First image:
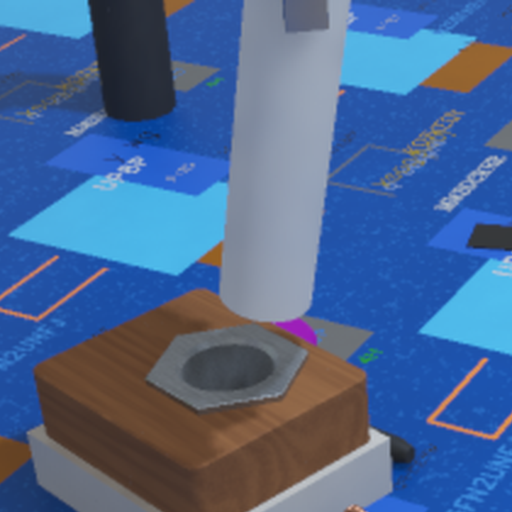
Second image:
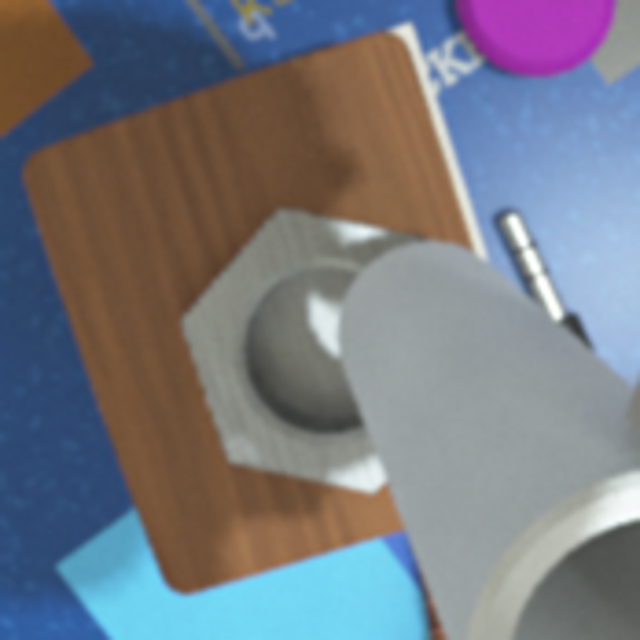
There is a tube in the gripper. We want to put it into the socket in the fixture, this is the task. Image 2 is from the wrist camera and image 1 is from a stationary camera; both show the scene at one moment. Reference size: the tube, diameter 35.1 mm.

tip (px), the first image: (265, 295)
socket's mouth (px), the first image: (227, 363)
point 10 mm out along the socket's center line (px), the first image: (224, 340)
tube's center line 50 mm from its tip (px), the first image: (278, 178)
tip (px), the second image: (428, 332)
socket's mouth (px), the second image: (327, 352)
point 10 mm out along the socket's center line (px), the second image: (324, 358)
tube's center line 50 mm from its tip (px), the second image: (483, 409)
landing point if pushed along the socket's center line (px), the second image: (425, 322)
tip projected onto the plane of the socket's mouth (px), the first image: (270, 342)
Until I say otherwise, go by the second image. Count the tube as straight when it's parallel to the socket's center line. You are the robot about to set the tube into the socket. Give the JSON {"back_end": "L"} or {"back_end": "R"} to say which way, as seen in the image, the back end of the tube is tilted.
{"back_end": "R"}
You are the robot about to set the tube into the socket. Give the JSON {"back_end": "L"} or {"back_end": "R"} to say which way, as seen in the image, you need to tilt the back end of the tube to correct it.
{"back_end": "L"}
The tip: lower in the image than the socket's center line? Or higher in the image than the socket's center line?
higher
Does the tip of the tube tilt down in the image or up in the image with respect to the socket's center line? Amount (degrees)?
up, 8 degrees
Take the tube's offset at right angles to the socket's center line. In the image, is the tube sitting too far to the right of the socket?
Yes
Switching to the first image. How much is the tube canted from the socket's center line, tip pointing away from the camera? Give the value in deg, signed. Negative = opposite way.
5
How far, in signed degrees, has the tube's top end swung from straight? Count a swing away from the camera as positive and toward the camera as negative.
-5°
